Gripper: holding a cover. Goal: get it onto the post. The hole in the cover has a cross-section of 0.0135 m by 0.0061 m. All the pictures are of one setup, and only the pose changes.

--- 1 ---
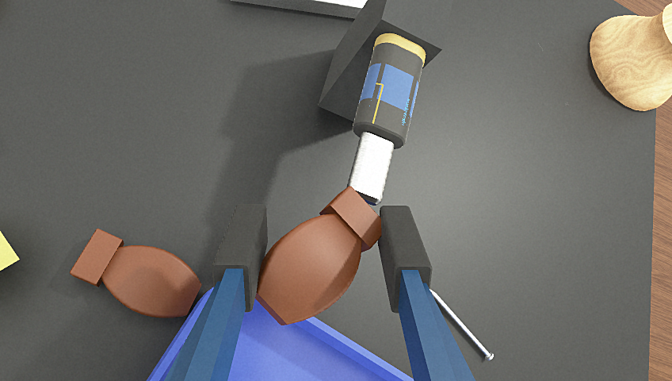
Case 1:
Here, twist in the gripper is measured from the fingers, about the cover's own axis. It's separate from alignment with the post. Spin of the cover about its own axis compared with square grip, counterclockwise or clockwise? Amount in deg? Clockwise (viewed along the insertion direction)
Clockwise, 26 degrees
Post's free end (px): (362,200)
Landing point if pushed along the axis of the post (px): (366,196)

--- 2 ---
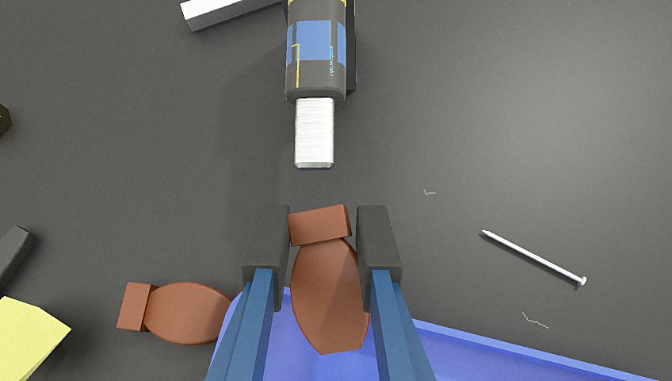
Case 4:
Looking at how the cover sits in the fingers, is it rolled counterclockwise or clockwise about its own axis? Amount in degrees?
Counterclockwise, 9 degrees
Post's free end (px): (313,168)
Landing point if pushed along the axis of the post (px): (317,177)

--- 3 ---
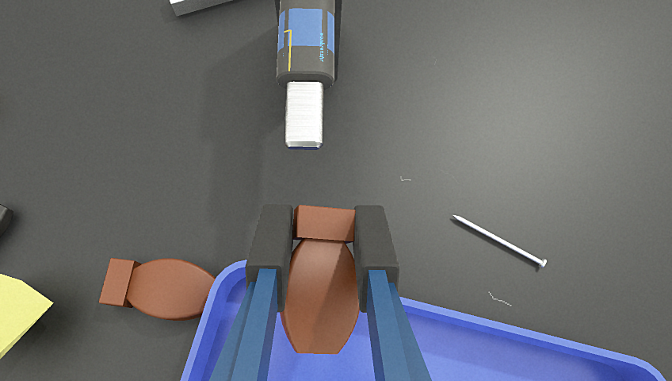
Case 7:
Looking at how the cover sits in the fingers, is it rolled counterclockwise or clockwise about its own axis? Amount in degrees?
Clockwise, 11 degrees
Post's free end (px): (303,148)
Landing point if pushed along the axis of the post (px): (325,150)

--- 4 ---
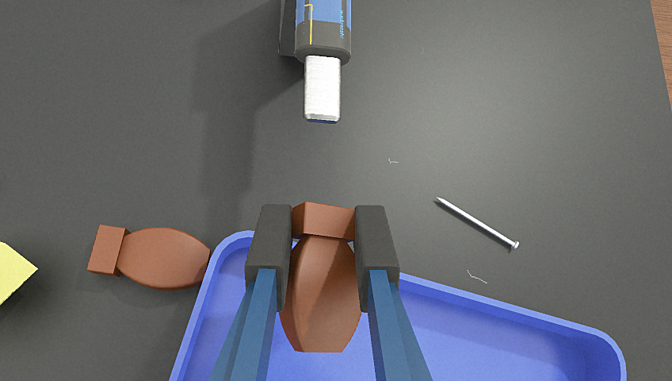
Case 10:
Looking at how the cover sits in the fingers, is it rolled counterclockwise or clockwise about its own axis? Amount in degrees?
Clockwise, 27 degrees
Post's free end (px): (321,121)
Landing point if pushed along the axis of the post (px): (325,122)

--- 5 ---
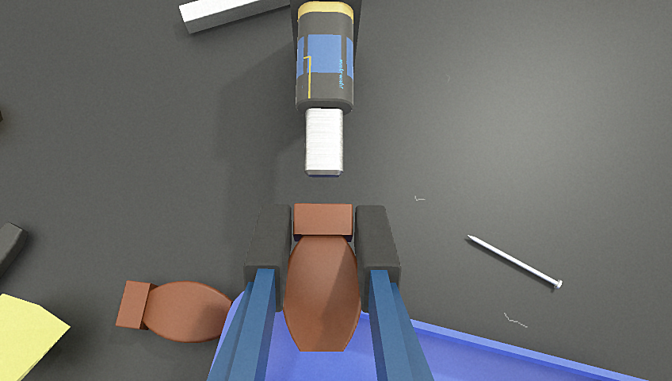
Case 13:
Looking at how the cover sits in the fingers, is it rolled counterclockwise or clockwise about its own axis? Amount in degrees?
0 degrees
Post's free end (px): (323,176)
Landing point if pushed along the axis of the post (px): (323,176)

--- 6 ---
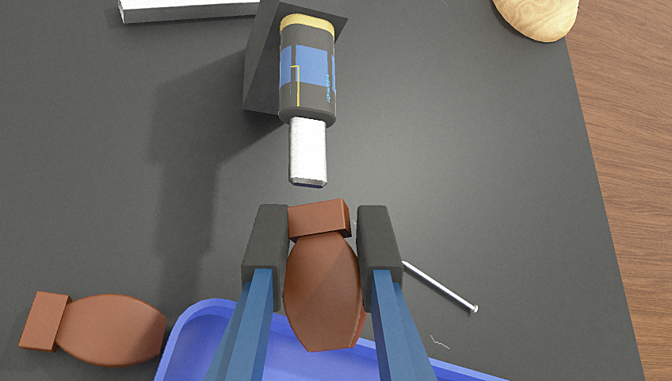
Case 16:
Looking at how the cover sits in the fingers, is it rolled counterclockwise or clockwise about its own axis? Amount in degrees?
Counterclockwise, 14 degrees
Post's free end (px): (307,185)
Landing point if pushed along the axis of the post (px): (317,187)

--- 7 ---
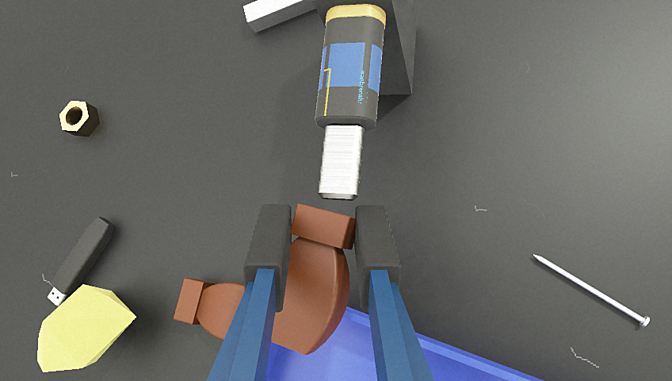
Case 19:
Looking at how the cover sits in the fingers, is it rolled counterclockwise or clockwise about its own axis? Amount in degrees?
Counterclockwise, 22 degrees
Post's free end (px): (337,199)
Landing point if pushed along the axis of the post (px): (329,201)

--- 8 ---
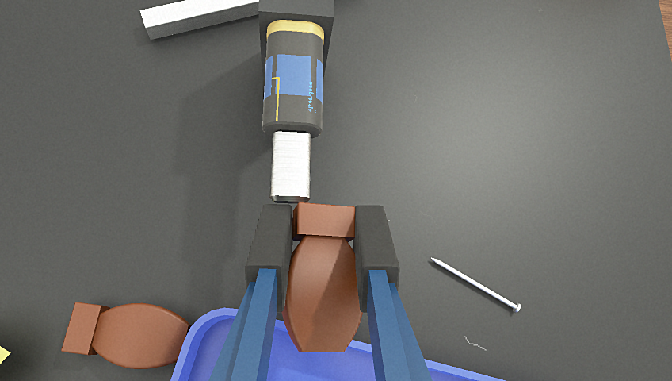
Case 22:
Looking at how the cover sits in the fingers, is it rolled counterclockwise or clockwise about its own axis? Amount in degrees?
Clockwise, 13 degrees
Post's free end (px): (289,202)
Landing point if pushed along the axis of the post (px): (323,203)
